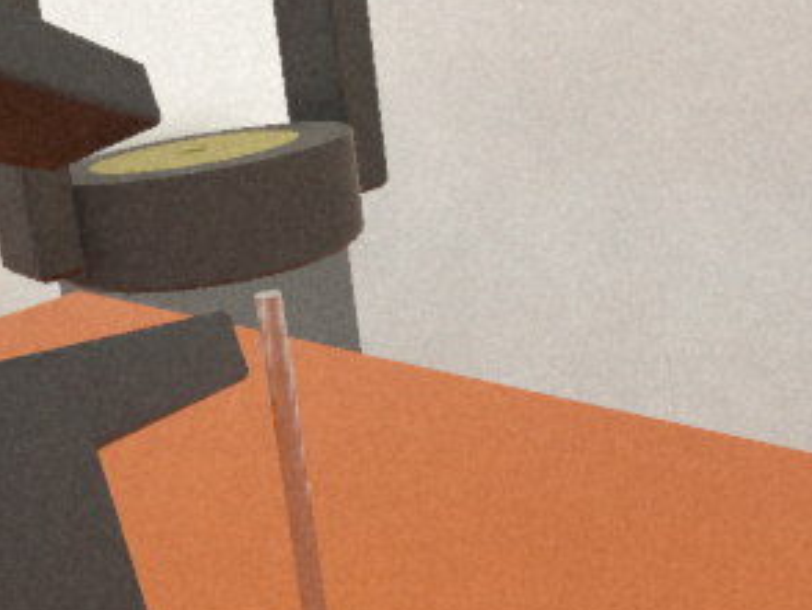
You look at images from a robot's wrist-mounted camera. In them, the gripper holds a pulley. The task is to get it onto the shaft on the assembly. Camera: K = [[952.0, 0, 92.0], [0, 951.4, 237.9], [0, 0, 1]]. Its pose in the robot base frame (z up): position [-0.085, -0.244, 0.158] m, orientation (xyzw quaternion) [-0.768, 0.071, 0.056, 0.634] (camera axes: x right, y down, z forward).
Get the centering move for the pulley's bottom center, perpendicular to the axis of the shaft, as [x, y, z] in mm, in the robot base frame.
[6.7, -1.1, 0.0]

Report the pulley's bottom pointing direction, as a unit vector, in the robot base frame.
[0.00, 0.00, -1.00]

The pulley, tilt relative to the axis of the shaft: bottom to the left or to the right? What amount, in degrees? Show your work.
Bottom at [208, 249]
10 mm back along its center line: [196, 174]
If it were straight, that would be at [196, 174]
The difference has a component of 0.0 px to the right
At about 7.83 px/mm, that's 0.0 / 7.83 = 0.0 mm
Its tail end leans asin(0.0 / 10) = 0° that way
=> 0°

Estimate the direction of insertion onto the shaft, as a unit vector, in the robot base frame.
[0.00, 0.00, -1.00]

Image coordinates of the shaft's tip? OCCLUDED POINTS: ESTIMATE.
[267, 294]

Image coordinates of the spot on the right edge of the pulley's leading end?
[362, 226]

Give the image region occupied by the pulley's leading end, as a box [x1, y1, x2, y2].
[59, 212, 364, 295]

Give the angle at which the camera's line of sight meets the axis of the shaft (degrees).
74°

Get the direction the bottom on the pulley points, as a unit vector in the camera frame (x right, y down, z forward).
[0.17, 0.97, 0.19]

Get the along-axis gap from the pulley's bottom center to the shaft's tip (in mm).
7.1 mm

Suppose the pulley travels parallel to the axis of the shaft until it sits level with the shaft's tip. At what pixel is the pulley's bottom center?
[216, 301]
